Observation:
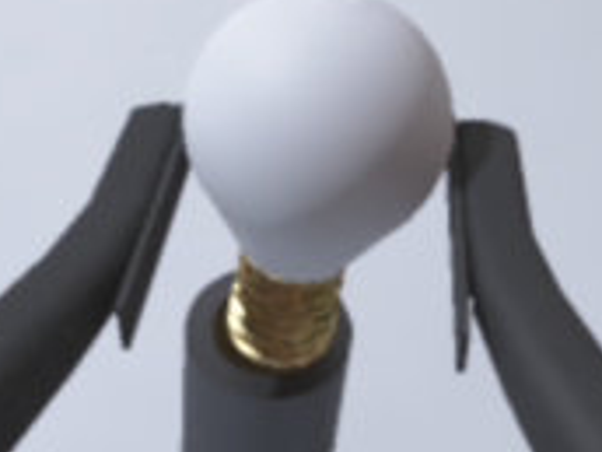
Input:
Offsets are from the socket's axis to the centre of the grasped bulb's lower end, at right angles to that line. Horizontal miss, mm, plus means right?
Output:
1 mm

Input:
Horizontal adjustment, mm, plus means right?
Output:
-1 mm

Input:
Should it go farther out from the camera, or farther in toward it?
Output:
Farther out from the camera, 2 mm.

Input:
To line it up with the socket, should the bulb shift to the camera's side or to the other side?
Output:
the other side

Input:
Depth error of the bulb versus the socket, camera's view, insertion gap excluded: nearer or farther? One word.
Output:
nearer

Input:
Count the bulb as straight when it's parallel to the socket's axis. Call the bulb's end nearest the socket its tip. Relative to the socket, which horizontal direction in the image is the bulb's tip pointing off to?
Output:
Left

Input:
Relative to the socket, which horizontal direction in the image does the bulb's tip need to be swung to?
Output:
Right

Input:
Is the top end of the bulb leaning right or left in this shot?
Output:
Right.

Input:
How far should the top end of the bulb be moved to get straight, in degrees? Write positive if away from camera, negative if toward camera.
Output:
-5.6°

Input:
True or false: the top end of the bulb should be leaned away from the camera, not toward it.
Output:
False
